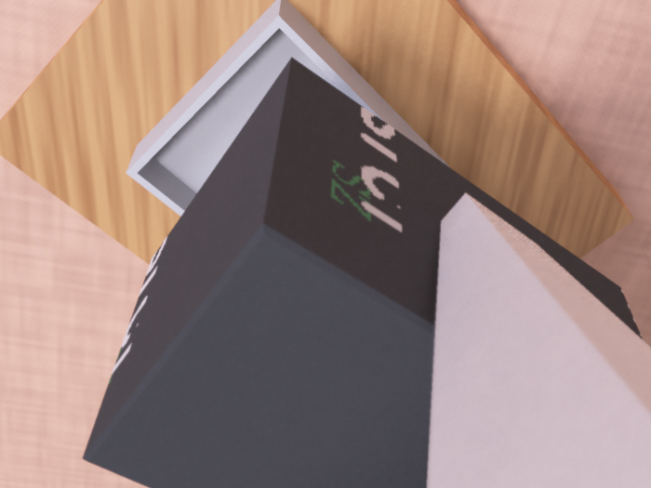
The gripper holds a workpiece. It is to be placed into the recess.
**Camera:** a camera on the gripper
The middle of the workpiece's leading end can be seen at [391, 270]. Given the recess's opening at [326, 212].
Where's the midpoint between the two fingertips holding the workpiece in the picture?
[381, 343]

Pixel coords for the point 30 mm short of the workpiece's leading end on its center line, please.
[398, 417]

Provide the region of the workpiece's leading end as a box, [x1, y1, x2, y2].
[158, 61, 614, 421]

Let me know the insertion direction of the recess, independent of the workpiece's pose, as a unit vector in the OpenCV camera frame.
[-0.05, -0.61, 0.79]

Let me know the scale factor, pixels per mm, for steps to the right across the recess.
5.4

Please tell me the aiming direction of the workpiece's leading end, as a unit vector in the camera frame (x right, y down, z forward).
[-0.02, -0.63, 0.78]

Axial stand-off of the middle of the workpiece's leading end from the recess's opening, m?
0.037 m

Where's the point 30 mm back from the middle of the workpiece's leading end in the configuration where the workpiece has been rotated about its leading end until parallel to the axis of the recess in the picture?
[407, 414]

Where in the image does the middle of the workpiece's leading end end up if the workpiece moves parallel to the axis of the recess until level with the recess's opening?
[378, 157]

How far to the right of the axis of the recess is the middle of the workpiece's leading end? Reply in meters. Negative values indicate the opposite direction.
0.010

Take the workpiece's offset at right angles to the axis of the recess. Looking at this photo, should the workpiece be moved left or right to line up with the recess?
It should be moved left.

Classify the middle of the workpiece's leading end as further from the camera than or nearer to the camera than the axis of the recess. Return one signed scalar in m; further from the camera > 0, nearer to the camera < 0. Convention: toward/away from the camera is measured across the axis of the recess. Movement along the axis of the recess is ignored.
-0.011

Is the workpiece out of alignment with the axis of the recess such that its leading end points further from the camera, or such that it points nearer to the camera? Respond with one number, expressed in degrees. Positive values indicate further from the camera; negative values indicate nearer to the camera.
-1

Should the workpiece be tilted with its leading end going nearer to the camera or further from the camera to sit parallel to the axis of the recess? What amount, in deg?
Further, 1°

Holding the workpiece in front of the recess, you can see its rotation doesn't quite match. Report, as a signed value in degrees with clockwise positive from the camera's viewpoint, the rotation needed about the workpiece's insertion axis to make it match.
+10 degrees

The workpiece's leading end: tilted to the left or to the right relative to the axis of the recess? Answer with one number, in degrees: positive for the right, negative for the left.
2
